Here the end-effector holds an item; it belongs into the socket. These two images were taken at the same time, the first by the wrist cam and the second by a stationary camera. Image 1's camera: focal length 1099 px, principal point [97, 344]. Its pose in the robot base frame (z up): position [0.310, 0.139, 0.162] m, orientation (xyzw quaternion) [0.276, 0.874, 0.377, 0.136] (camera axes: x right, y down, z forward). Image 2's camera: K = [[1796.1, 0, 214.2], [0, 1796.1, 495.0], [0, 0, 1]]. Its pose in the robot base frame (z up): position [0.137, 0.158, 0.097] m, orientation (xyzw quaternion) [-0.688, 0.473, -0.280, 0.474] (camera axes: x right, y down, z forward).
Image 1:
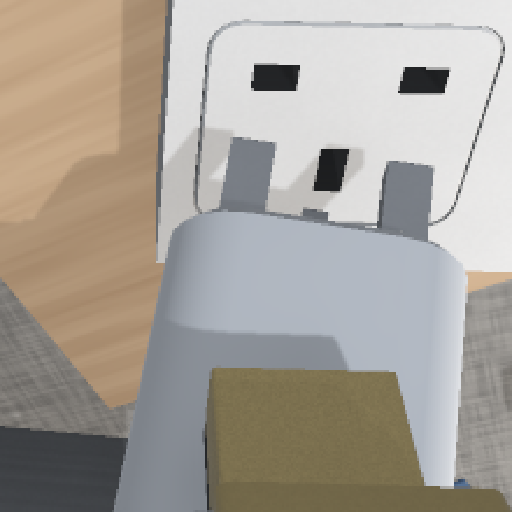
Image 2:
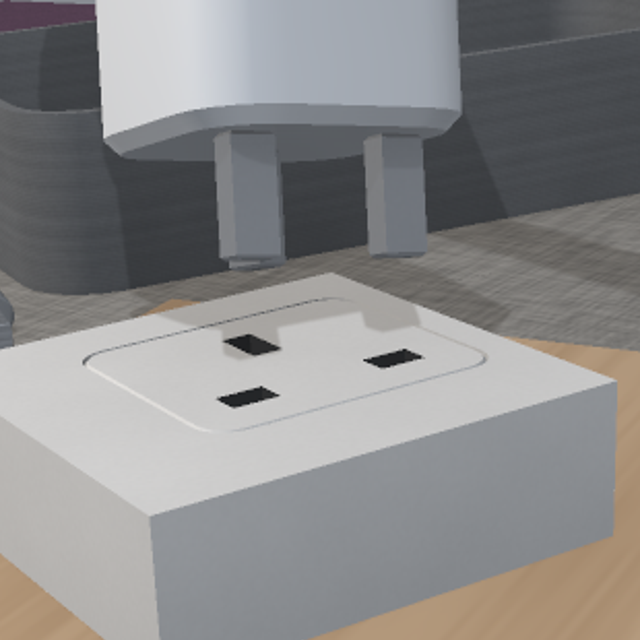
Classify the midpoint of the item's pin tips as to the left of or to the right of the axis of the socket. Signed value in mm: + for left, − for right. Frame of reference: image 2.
-1.3

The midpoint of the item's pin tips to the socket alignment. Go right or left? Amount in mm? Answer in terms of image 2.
Left, 1.3 mm

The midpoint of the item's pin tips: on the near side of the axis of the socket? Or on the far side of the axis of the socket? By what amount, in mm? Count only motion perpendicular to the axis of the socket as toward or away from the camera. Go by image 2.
Far side, 4.8 mm

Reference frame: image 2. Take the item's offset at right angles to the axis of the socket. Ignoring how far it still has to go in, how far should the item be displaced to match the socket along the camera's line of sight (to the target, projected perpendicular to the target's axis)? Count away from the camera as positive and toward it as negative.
-4.8 mm

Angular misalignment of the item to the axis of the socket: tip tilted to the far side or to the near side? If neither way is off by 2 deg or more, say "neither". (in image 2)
Near side

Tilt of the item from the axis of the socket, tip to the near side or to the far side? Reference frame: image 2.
Near side
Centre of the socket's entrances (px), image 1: [338, 132]
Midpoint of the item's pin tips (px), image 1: [319, 195]
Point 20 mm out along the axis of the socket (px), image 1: [355, 216]
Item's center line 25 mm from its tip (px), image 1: [299, 341]
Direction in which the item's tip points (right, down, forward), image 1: [0.20, -0.88, 0.43]
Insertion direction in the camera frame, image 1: [0.03, -0.73, 0.68]
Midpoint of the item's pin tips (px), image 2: [286, 264]
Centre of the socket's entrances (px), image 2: [281, 358]
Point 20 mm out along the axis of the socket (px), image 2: [274, 208]
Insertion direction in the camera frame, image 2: [0.06, 0.92, 0.39]
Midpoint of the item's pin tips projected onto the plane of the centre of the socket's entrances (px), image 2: [290, 346]
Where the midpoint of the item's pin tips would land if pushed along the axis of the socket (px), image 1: [312, 149]

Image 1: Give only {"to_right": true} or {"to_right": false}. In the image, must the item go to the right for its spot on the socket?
{"to_right": true}

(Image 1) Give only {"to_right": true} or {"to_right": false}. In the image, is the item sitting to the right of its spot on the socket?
{"to_right": false}
